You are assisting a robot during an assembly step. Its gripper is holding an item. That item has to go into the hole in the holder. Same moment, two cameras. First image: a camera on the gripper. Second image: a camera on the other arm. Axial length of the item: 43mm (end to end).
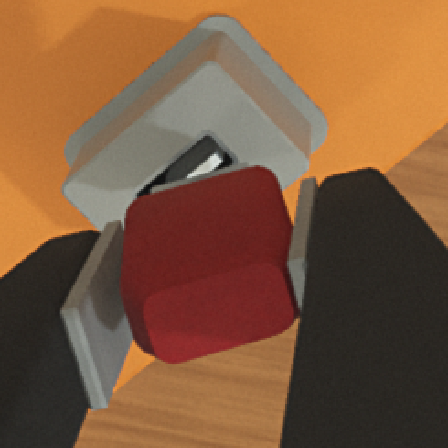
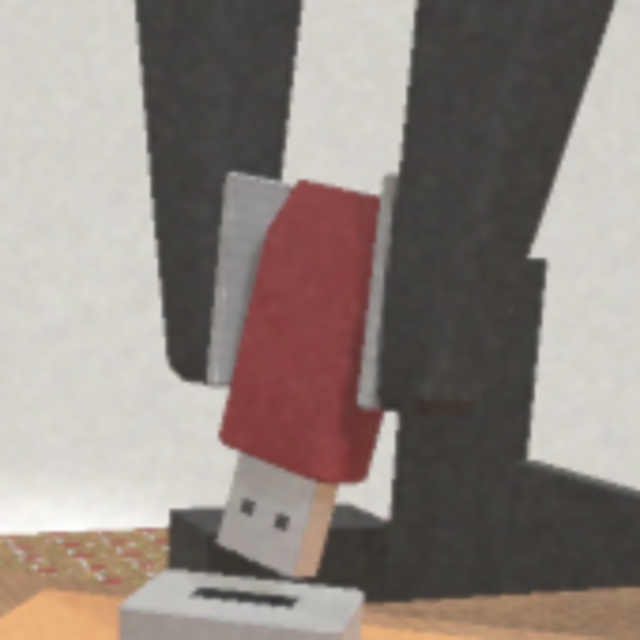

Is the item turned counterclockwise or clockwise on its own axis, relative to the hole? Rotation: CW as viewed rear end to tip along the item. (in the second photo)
clockwise
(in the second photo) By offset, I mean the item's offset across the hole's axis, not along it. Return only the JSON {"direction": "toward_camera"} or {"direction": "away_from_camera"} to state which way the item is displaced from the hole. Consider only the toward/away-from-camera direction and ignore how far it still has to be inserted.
{"direction": "toward_camera"}
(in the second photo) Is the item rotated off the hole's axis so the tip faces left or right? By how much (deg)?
10.6° left
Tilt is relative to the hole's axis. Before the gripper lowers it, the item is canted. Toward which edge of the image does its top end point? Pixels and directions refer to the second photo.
Right
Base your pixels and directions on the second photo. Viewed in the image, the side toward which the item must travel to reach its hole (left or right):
Left
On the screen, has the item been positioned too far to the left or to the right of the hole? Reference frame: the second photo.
It has been positioned too far to the right.
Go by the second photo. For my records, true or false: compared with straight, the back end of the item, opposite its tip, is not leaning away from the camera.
True
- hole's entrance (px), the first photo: (184, 178)
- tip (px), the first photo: (204, 191)
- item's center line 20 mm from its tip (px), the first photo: (210, 240)
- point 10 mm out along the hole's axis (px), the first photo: (174, 210)
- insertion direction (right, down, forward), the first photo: [-0.01, -0.33, 0.94]
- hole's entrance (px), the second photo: (245, 597)
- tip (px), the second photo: (265, 559)
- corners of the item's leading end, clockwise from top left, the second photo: (215, 543), (240, 541), (316, 576), (292, 579)
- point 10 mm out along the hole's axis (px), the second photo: (249, 515)
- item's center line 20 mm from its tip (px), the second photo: (307, 394)
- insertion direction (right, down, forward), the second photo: [-0.04, 0.97, 0.23]
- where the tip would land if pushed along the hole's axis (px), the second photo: (262, 602)
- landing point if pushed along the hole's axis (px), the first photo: (208, 175)
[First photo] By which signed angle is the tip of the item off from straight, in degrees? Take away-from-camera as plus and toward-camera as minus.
+9.4°
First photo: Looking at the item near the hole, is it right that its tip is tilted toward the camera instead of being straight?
No
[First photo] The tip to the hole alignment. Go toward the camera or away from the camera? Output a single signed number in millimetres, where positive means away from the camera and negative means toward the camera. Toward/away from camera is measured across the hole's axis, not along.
1.3
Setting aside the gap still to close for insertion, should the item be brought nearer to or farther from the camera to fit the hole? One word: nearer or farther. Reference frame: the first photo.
farther
